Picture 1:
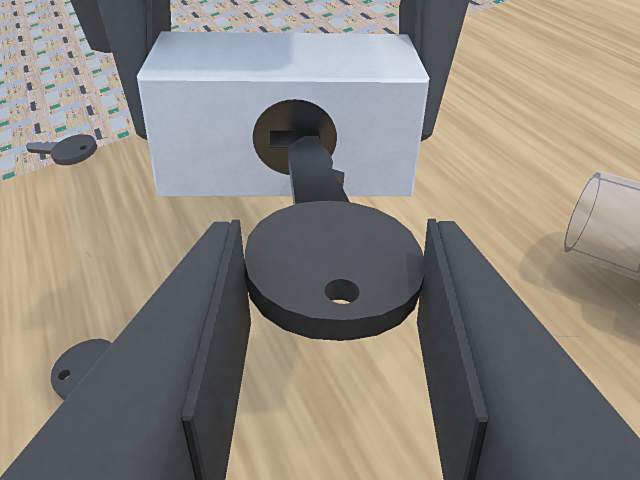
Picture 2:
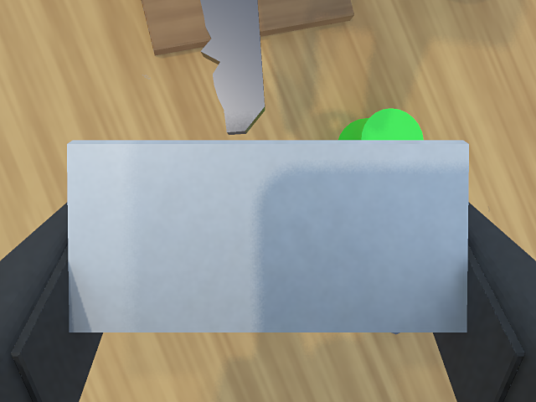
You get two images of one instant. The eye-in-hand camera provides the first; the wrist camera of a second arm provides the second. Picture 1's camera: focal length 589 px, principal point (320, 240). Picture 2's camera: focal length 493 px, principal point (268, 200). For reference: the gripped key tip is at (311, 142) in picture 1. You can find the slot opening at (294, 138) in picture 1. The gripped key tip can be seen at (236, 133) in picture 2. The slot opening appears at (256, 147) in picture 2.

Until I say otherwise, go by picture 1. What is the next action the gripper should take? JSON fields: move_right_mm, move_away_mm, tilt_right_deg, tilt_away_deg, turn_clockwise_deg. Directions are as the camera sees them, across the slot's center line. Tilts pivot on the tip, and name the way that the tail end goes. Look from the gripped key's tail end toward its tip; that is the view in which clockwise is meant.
{"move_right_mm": -2.6, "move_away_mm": 0.2, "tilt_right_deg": -4, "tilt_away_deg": -3, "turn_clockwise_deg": -1}
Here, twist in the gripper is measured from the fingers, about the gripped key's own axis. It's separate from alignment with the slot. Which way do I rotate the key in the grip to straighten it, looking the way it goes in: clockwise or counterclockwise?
counterclockwise
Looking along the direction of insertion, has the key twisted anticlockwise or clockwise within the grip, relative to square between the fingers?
clockwise
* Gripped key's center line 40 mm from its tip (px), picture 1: (345, 327)
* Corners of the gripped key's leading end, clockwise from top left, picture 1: (304, 136), (318, 135), (318, 149), (303, 149)
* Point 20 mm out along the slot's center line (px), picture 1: (295, 206)
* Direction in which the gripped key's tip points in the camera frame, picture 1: [-0.11, -0.64, 0.76]
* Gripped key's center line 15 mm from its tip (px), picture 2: (229, 20)
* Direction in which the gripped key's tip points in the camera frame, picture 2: [0.07, 1.00, -0.01]
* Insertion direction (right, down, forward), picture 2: [0.00, 1.00, 0.03]
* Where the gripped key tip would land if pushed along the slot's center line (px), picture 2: (236, 146)
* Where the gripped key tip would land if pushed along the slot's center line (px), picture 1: (310, 137)
